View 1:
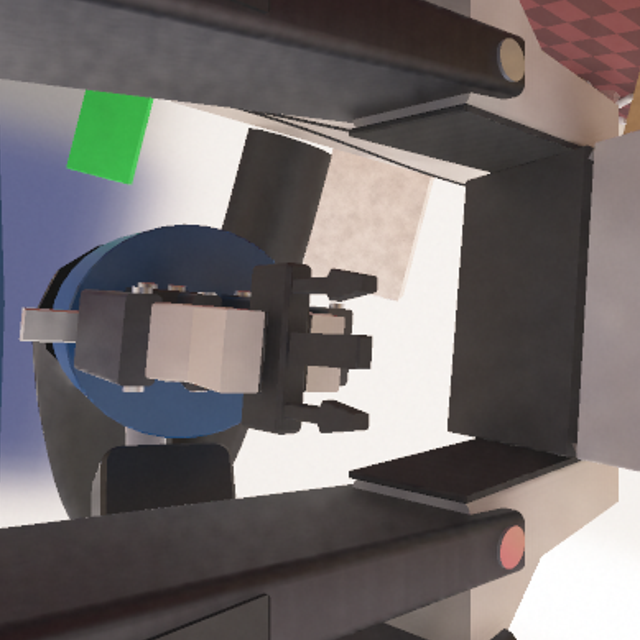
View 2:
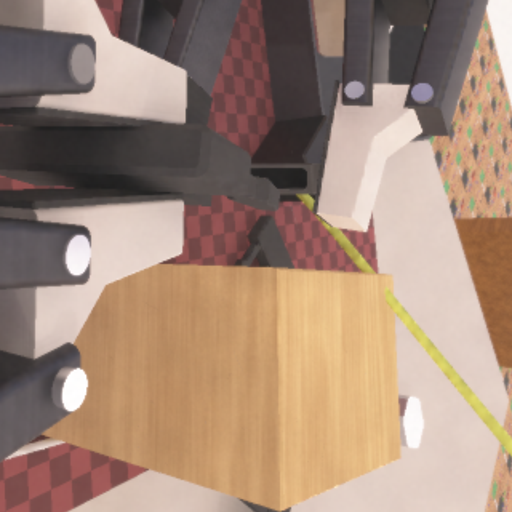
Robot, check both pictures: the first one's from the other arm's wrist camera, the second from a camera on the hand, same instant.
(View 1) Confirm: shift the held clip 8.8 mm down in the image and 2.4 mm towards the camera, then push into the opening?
No. That move goes the wrong way. Tilt the held clip's rear end 11 degrees away from the camera, pivoting on its leading end. Shift the held clip 8.8 mm up in the image and 2.4 mm towards the camera. Then push it straight in.

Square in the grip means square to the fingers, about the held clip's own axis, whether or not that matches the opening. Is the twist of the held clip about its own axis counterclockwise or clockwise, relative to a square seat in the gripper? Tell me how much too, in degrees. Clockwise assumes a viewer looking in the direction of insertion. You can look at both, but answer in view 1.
0 degrees
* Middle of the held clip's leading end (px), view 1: (365, 352)
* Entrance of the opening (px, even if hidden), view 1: (475, 306)
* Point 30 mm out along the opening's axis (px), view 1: (386, 310)
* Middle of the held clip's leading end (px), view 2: (195, 195)
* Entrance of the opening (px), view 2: (232, 178)
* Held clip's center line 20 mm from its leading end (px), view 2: (149, 177)
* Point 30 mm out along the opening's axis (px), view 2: (184, 179)
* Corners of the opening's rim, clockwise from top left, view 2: (165, 168), (306, 168), (307, 189), (165, 187)
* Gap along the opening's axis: 43.5 mm
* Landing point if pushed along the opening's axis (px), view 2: (264, 190)
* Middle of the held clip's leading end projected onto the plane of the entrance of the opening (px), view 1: (486, 359)

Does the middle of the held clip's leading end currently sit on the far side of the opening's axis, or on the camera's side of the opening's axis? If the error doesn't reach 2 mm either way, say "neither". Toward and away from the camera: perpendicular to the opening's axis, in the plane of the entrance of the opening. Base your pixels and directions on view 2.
Camera's side

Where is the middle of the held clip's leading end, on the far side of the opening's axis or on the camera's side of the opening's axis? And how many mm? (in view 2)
8.4 mm to the camera's side
